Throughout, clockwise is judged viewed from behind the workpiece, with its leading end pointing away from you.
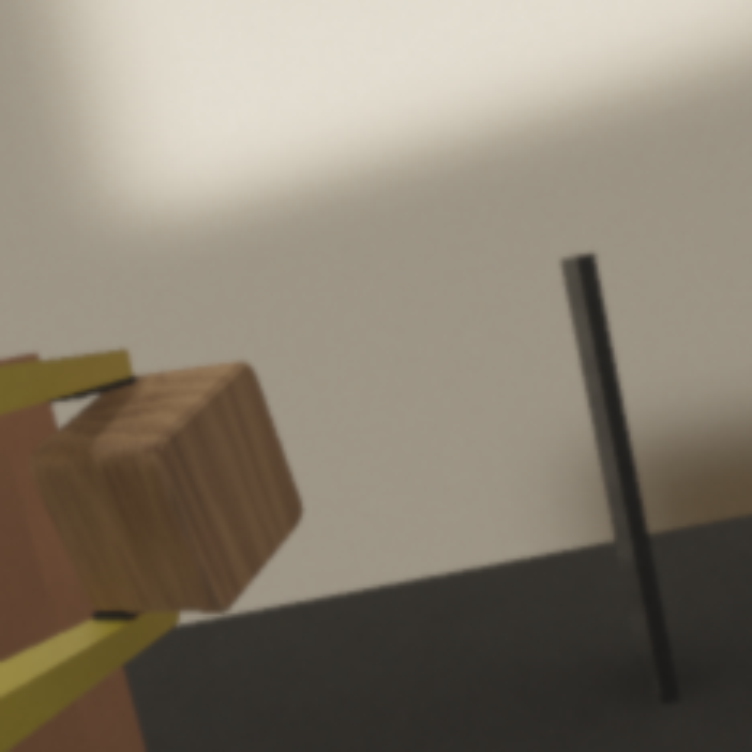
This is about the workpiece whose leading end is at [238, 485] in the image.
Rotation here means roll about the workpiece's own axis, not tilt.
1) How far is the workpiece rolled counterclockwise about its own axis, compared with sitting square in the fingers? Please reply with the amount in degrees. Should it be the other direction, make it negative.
-17
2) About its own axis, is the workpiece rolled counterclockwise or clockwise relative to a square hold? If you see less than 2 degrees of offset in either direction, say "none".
clockwise
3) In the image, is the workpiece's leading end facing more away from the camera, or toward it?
toward
